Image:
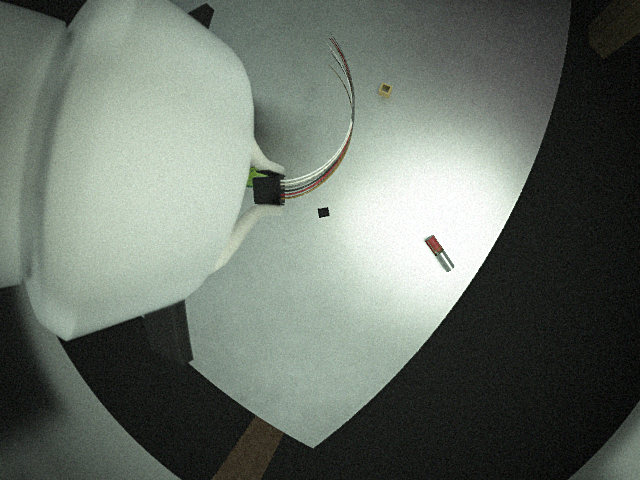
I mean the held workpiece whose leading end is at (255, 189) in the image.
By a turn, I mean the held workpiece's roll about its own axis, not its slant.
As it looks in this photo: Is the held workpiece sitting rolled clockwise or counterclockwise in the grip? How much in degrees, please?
Counterclockwise, 14 degrees
